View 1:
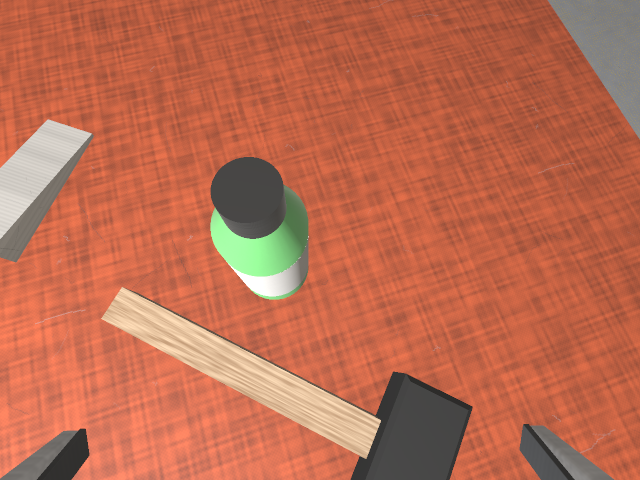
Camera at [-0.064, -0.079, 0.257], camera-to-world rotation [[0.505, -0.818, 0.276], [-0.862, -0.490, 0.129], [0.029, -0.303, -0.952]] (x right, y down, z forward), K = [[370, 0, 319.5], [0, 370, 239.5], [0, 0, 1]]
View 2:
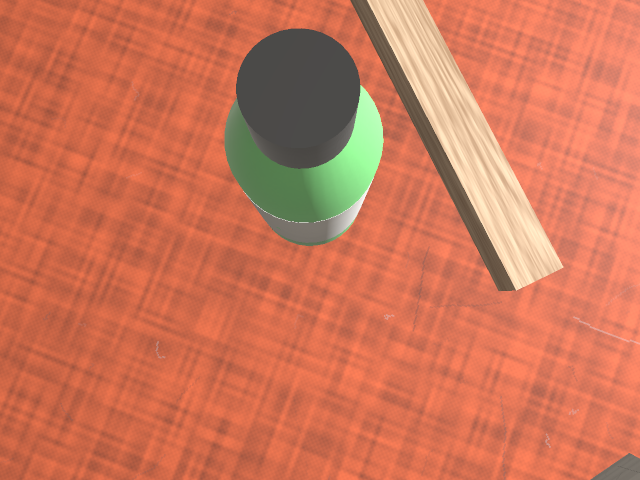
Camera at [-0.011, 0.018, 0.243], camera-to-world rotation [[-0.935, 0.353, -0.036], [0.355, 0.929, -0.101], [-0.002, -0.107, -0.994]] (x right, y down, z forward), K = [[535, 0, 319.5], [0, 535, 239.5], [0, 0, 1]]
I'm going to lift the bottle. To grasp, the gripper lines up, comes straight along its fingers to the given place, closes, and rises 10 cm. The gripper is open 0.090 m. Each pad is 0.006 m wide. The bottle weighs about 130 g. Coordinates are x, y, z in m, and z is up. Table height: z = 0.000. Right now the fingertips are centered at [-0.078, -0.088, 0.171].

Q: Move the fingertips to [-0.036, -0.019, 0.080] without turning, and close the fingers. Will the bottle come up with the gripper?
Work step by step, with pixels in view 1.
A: Open fingertips: [142, 242] and [323, 242]
Their height above the table: 0.080 m
Way in: clear.
The fingers overlap it by 0.024 m from their tips.
Width at the pads: 0.045 m
Once gripped, the pads press on it about 20° from head-on.
Weight: about 130 g
Center of mass: [267, 244]
The pads can hold that.
Answer: Yes.

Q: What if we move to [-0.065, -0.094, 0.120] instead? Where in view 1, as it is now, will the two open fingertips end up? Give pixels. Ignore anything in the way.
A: [213, 383] and [471, 381]

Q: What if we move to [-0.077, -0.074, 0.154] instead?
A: [85, 392] and [435, 389]

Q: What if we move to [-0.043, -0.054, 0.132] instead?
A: [144, 261] and [405, 262]

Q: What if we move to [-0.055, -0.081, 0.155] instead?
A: [161, 329] and [495, 328]
